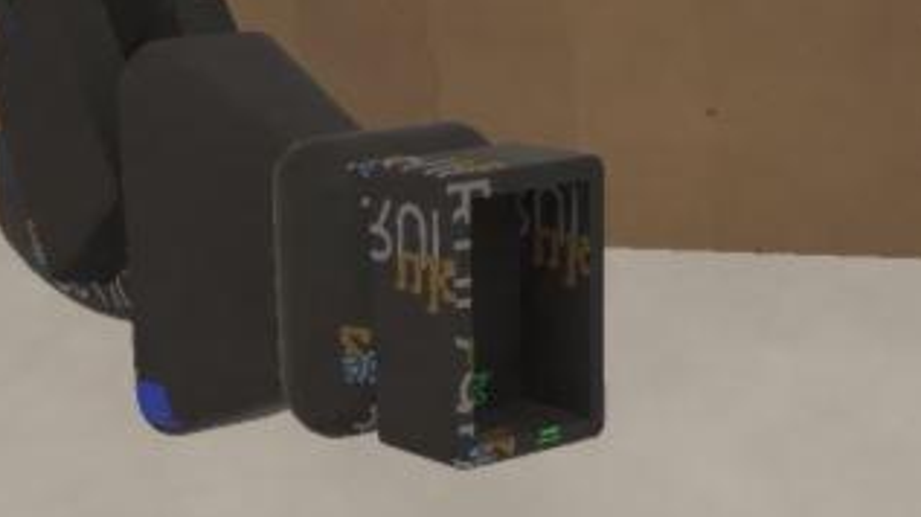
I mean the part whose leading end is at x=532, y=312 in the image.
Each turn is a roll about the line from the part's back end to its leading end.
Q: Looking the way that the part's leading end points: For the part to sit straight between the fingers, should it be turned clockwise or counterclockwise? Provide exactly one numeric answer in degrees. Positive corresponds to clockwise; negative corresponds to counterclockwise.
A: -10
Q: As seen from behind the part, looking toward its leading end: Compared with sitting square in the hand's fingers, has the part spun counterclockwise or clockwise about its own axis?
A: Clockwise
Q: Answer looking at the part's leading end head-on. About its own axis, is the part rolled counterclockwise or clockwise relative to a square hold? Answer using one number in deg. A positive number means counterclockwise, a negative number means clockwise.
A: 10
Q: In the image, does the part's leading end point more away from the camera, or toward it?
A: Toward
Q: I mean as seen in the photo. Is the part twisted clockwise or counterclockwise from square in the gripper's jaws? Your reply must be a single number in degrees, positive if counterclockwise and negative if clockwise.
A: 10
